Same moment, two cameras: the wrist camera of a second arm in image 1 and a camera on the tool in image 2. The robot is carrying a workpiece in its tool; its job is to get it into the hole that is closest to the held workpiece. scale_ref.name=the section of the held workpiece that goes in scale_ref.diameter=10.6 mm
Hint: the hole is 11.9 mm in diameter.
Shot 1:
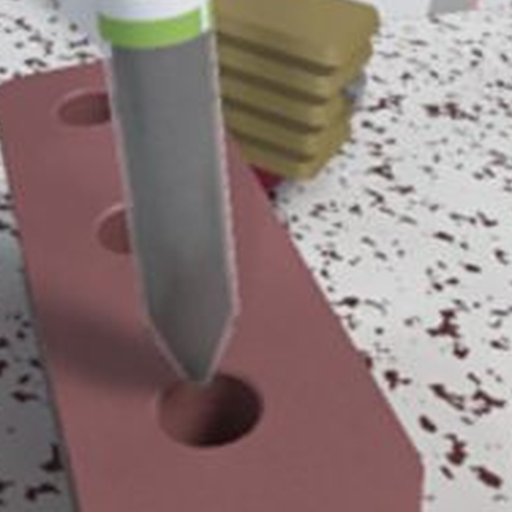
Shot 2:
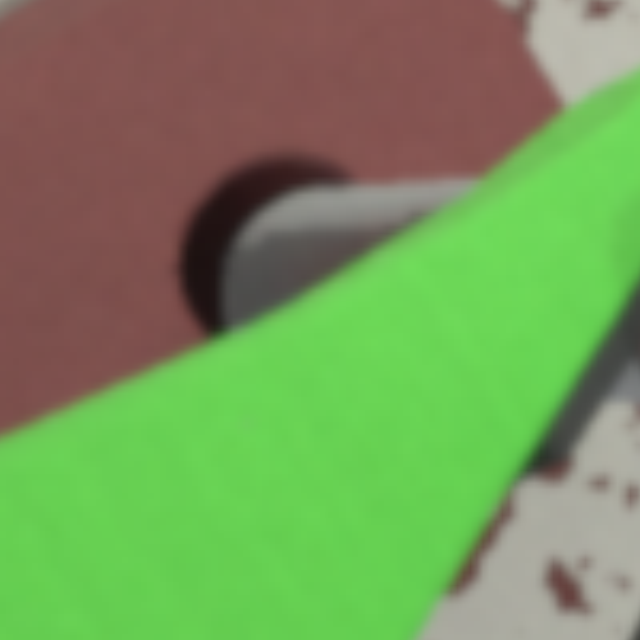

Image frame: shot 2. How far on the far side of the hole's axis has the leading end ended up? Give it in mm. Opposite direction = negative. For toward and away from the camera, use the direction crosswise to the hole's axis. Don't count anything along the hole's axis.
-1.5
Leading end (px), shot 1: [198, 380]
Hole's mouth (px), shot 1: [207, 404]
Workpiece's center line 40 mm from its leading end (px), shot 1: [160, 61]
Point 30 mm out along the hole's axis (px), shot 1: [186, 188]
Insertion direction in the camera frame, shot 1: [0.11, 0.82, 0.56]
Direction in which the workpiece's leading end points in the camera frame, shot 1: [0.12, 0.85, 0.51]
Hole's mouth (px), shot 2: [279, 256]
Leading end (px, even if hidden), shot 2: [266, 280]
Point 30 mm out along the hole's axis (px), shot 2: [478, 234]
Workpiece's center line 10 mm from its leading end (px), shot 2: [319, 280]
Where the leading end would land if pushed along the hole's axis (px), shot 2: [254, 281]
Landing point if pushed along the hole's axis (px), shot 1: [199, 393]
